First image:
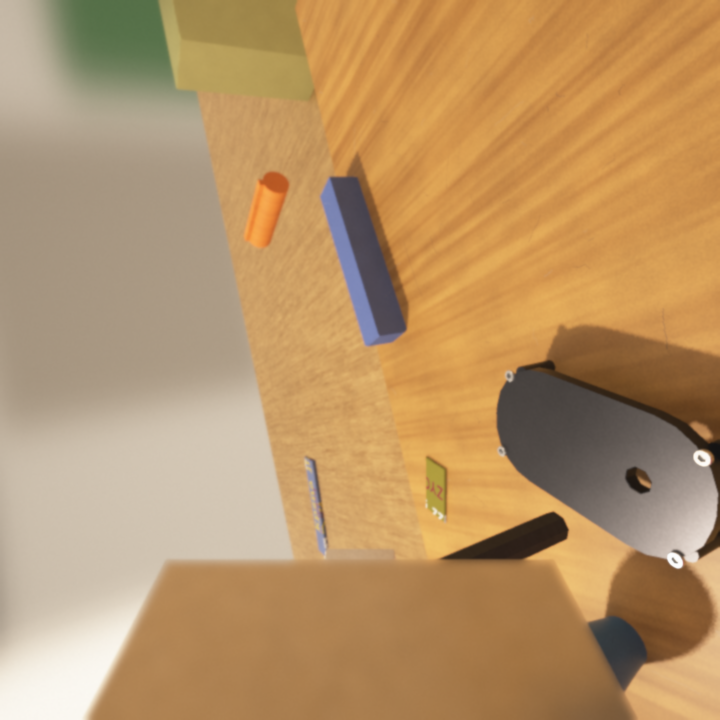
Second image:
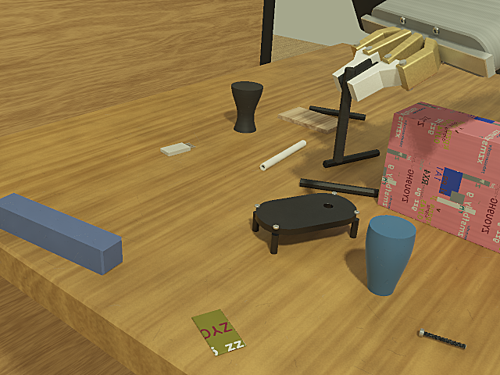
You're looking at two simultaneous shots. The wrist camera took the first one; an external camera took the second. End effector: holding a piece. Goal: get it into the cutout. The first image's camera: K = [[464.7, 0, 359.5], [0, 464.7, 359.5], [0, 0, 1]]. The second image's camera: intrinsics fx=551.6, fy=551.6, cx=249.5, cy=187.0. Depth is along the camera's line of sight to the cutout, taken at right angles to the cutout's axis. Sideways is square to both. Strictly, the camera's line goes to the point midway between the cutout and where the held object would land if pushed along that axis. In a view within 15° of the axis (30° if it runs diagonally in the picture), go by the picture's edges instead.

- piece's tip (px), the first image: (557, 525)
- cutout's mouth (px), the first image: (637, 480)
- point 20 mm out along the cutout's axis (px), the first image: (589, 501)
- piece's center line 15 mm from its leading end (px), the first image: (510, 546)
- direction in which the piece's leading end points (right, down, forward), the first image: [0.89, -0.16, 0.44]
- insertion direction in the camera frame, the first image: [0.89, -0.16, 0.44]
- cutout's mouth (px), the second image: (328, 205)
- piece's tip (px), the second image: (337, 161)
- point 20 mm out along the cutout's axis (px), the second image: (331, 180)
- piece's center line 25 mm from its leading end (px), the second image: (342, 127)
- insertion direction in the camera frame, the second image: [-0.06, 0.89, 0.45]
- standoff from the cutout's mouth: 34.9 mm
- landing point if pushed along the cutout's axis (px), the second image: (331, 205)
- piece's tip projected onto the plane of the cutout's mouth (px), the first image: (646, 485)
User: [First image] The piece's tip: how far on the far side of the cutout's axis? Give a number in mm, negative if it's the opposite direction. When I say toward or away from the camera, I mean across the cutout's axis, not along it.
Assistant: -1.5
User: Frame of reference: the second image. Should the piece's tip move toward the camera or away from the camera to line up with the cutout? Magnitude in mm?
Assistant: 1.3 mm toward
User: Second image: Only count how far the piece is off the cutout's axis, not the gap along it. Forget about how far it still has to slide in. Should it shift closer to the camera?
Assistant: Yes
